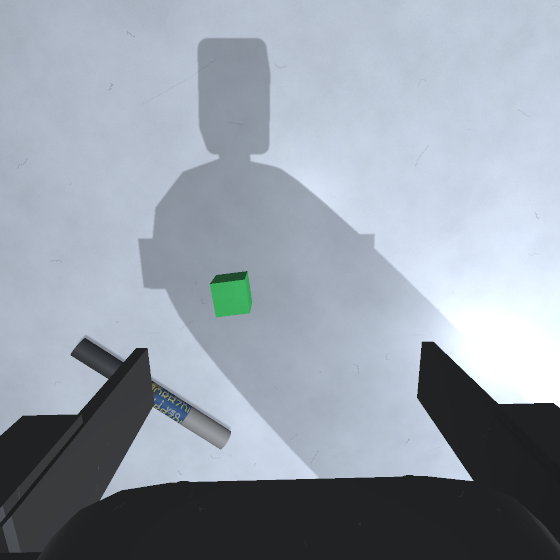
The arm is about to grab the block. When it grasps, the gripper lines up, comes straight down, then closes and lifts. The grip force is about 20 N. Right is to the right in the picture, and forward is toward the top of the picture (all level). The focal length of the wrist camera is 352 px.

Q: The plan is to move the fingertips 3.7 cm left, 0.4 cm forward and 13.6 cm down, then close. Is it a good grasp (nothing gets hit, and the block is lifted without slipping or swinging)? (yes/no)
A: yes

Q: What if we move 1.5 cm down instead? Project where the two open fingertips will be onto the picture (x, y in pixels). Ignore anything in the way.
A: [164, 356] and [403, 351]

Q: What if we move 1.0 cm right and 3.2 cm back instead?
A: [183, 449] and [434, 442]
